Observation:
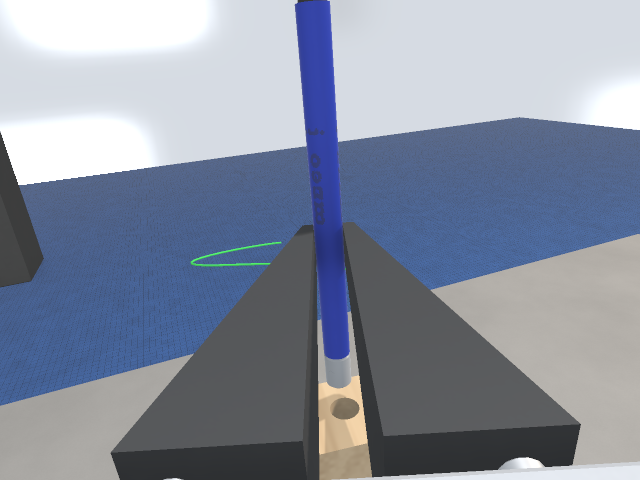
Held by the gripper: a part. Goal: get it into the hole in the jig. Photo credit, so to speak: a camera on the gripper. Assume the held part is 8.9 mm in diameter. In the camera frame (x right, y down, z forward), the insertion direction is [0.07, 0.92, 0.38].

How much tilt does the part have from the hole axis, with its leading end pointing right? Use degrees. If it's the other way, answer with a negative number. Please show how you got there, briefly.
Leading end at x=339, y=381
50 mm back along its center line: x=329, y=252
If it were straight, that would be at x=330, y=252
The difference has a component of 0.6 px left
At about 3.24 px/mm, that's 0.6 / 3.24 = 0.2 mm
Its rear end leans asin(0.2 / 50) = 0° that way
Final answer: 0

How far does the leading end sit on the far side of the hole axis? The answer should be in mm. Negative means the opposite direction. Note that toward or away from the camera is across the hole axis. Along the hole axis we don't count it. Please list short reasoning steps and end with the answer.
Leading end at x=339, y=381, hole at x=344, y=408
Gap along the axis ≈ 8.8 mm
Pushed straight in, it lands at x=340, y=401
Its miss has a component of 7.4 px to the far side
Scale that way ≈ 2.05 px/mm
Offset = 7.4 / 2.05 = 3.6 mm
Final answer: 3.6

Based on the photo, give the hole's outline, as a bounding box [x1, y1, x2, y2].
[329, 397, 359, 419]

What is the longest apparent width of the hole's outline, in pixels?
29

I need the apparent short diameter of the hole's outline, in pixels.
22

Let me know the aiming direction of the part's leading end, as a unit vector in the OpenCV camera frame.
[0.07, 0.92, 0.38]

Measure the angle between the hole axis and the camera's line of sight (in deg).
46

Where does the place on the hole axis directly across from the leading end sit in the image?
x=343, y=388
